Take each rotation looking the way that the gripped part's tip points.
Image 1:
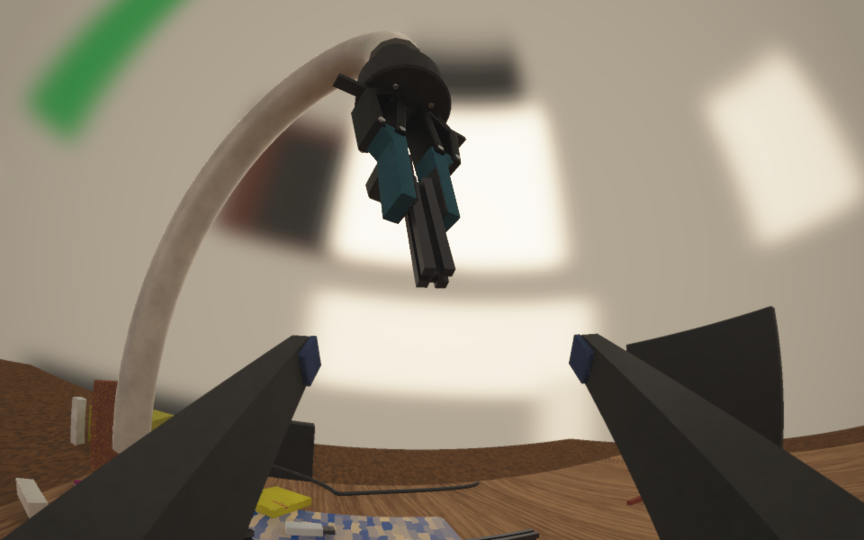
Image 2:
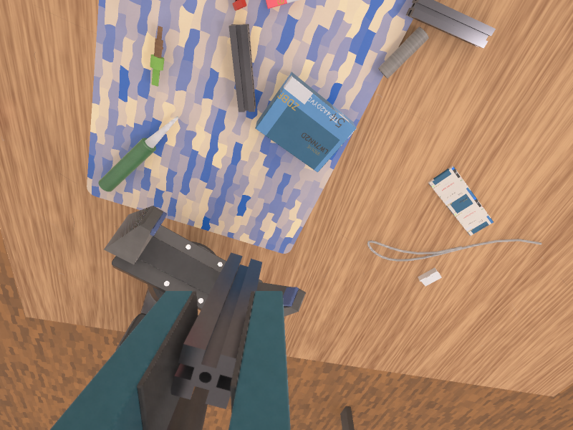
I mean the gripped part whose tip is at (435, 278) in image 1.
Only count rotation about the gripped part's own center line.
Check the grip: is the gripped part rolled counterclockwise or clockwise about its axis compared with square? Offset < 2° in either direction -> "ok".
clockwise

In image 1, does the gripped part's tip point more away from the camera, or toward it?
toward

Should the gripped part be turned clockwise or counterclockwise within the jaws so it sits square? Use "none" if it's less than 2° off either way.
counterclockwise
